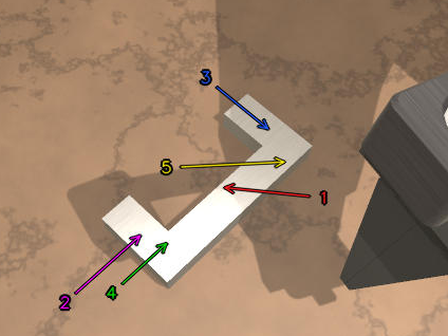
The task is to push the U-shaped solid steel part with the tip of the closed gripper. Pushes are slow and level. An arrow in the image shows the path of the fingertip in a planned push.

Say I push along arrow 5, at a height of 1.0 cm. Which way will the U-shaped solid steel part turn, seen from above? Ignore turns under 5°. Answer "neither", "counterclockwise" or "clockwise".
clockwise
